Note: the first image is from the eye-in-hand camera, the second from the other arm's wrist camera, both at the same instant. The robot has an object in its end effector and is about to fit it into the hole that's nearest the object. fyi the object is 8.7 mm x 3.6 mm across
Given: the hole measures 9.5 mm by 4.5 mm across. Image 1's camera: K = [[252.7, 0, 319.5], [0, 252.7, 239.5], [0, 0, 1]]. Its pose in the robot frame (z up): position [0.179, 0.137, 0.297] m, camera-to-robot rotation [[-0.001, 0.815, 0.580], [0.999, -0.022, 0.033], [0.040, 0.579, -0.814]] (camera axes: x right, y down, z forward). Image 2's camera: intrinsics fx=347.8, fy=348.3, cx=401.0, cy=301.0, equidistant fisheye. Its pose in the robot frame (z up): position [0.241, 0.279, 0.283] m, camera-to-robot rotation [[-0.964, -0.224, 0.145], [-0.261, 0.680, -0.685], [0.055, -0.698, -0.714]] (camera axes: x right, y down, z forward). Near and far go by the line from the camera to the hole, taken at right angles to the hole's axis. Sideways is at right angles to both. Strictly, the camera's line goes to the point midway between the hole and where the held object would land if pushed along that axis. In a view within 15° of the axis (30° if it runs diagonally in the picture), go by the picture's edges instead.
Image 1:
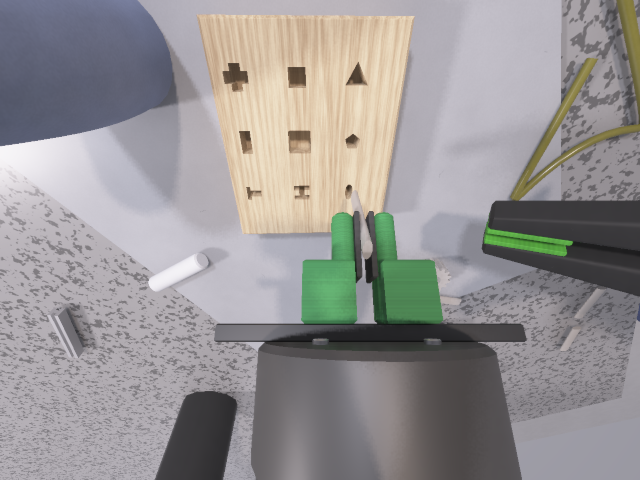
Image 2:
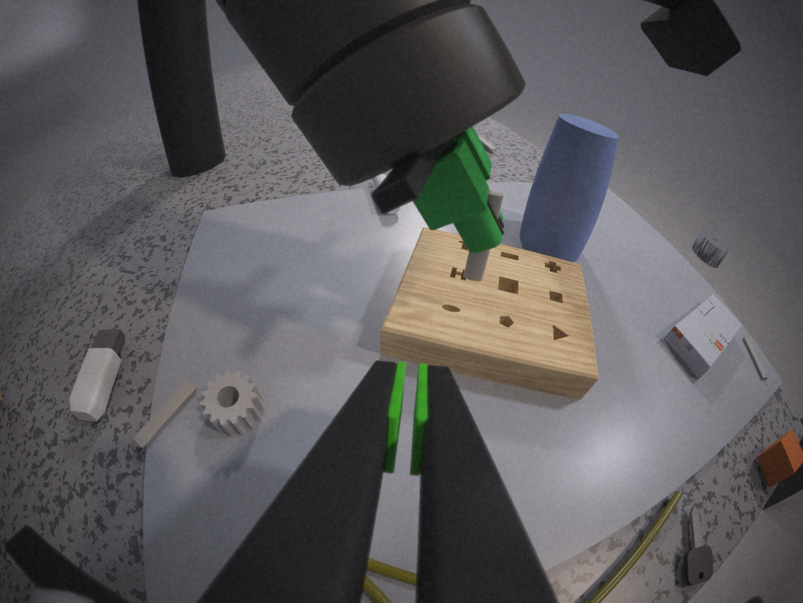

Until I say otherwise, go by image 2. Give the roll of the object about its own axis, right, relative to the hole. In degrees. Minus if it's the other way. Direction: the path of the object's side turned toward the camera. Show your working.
Across its tip, its midline runs from (463, 276) to (481, 280)
Matched to the hole, that would run from (463, 276) to (481, 280)
So it's rolled about 0°
Answer: 0
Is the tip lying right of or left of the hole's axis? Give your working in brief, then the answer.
Tip at (472, 278), hole at (450, 308)
Gap along the axis ≈ 21.4 mm
Pushed straight in, it lands at (464, 310)
Its miss has a component of 13.5 px right
Scale that way ≈ 2.03 px/mm
Offset = 13.5 / 2.03 = 6.7 mm
Answer: Right
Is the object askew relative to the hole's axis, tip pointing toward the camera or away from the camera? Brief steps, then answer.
If it were straight, the object would be seen about 50° from end-on
It's seen about 52° from end-on
Its tail end leans 52 - 50 = 2° away from the camera, so its tip points toward the camera
Answer: Toward
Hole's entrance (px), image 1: (348, 192)
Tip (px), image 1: (354, 198)
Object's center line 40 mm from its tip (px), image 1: (366, 246)
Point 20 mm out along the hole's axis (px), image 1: (353, 208)
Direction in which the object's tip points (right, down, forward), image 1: [0.00, -0.58, 0.81]
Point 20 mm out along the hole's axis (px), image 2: (457, 277)
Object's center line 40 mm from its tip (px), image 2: (491, 197)
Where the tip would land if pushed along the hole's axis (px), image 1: (348, 181)
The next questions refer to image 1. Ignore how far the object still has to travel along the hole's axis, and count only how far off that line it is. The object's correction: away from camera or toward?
Away from the camera.
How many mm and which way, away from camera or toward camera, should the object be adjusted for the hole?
6.4 mm away from the camera.
